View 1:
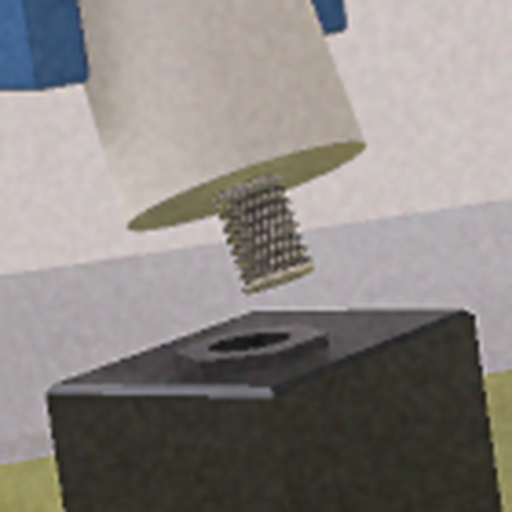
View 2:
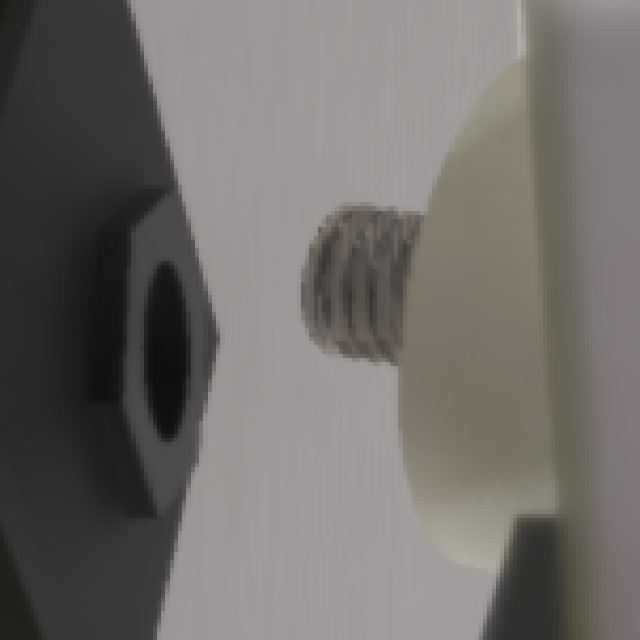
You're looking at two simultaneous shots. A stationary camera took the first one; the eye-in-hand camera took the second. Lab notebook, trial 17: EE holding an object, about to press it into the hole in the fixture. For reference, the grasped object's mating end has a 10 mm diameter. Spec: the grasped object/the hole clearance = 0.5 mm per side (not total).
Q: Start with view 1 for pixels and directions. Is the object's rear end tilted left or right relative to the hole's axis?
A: Left
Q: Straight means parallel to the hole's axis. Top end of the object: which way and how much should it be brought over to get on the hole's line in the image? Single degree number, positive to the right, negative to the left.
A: 10°
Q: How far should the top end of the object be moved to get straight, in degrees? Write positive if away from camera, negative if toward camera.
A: -16°
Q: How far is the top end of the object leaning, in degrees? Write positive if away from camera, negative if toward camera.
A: +16°
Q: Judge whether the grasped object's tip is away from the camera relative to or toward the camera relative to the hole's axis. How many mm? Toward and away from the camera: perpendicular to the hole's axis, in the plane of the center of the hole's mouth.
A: Toward, 8.2 mm
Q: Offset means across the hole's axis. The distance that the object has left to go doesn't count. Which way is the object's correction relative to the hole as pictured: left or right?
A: Left
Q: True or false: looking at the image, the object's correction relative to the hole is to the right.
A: False
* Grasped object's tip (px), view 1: (279, 281)
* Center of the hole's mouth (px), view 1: (249, 342)
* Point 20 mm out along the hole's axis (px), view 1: (227, 191)
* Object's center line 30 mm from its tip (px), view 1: (204, 63)
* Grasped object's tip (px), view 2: (337, 277)
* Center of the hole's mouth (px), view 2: (167, 351)
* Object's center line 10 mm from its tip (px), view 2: (480, 302)
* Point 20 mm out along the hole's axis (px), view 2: (498, 348)
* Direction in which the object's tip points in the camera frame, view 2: [-0.94, -0.17, 0.29]
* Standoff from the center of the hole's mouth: 8.6 mm
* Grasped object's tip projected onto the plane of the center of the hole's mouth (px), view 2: (201, 278)
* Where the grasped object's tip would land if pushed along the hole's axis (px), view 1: (289, 347)
